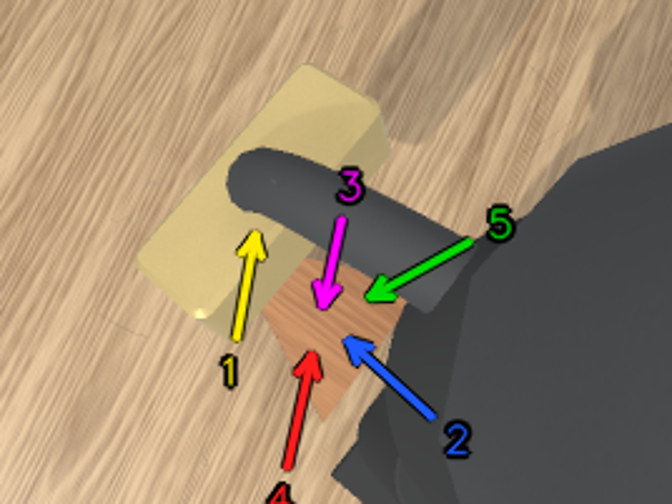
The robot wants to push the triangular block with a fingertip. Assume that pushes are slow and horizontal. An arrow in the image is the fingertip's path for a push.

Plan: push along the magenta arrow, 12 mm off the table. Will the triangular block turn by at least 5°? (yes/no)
no
